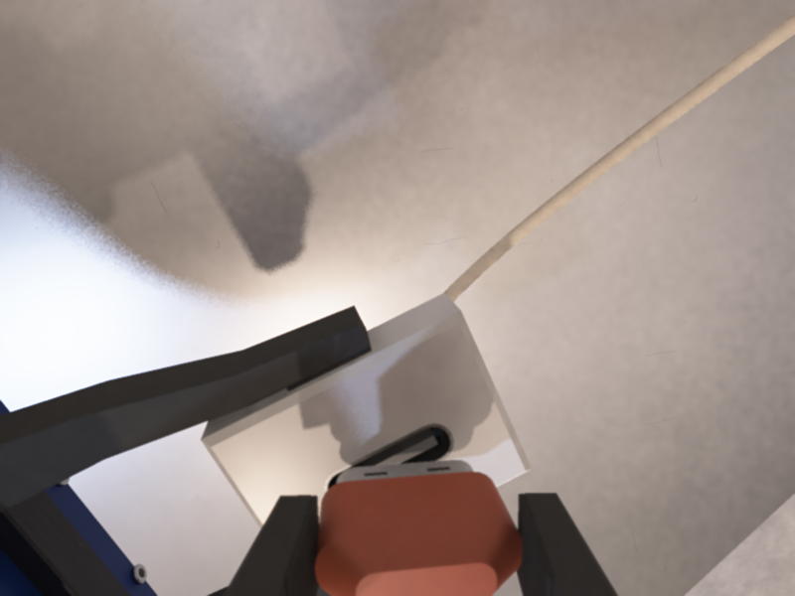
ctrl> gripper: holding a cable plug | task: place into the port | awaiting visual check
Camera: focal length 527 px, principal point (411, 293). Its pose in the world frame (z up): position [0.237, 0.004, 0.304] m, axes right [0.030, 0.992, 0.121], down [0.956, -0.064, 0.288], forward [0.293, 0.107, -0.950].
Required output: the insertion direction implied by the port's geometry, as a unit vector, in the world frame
[0.04, -0.05, -1.00]
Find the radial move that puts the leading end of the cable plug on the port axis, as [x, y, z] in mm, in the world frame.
[0.1, -2.4, 0.1]
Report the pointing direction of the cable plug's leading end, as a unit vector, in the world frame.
[0.11, 0.00, -0.99]
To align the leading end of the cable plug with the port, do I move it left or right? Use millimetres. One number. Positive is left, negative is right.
+2.4
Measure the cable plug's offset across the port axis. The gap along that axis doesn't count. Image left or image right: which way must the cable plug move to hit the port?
Image left
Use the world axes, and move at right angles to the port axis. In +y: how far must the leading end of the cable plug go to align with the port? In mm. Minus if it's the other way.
-2.4
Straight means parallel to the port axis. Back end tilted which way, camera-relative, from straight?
Toward the camera.
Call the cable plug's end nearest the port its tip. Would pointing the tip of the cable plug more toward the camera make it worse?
No
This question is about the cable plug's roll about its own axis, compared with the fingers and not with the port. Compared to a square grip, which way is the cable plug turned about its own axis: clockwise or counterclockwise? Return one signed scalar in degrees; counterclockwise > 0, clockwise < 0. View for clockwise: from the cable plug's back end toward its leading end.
0
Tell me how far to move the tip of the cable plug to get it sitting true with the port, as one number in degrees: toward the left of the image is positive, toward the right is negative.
2°
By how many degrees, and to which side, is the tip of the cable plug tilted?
2° to the right
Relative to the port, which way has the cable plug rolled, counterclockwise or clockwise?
clockwise
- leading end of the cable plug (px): (405, 480)
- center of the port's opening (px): (389, 465)
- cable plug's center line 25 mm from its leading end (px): (423, 569)
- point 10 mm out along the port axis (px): (396, 495)
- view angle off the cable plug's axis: 31°
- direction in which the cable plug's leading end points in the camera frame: [-0.11, -0.18, 0.98]
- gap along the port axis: 6.0 mm
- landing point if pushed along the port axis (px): (401, 463)
